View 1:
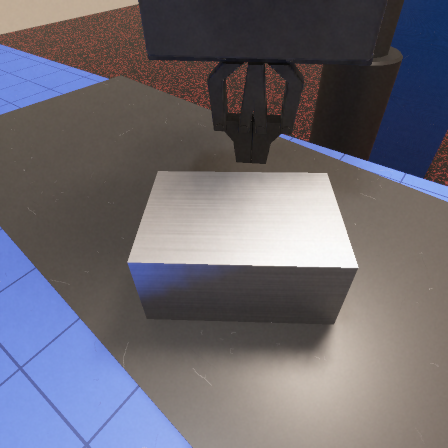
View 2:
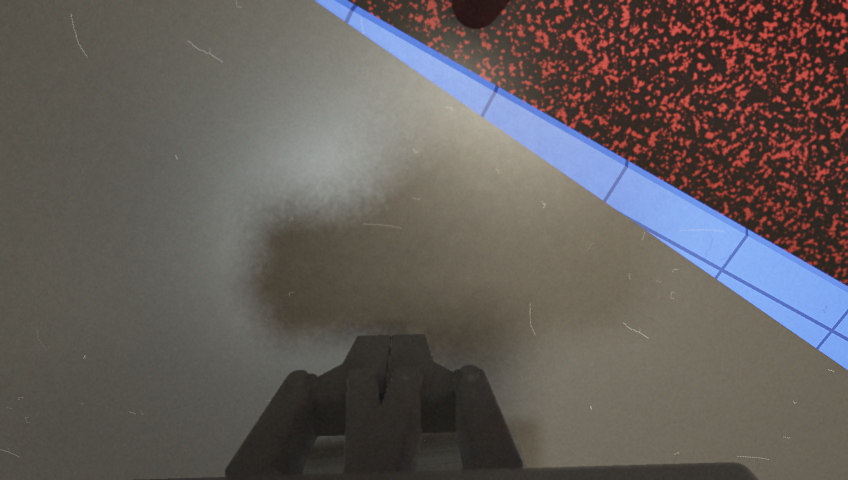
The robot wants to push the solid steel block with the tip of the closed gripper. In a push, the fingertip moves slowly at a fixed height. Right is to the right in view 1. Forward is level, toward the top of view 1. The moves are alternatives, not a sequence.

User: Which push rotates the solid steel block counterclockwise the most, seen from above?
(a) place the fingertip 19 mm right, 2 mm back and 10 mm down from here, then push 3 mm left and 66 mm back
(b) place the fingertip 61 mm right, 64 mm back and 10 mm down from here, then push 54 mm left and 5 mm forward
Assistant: (b)

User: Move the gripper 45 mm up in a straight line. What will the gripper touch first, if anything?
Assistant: Nothing

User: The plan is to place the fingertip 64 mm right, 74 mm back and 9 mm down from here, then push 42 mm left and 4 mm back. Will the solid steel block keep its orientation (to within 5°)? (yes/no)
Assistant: yes

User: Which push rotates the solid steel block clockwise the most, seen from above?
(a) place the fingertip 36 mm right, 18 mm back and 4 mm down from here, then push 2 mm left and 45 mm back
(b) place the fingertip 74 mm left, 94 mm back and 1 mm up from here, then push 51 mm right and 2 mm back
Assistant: (a)

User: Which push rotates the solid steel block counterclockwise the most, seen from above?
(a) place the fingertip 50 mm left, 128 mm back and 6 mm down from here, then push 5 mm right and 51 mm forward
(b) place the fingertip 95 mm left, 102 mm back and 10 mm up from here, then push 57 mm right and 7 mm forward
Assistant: (b)
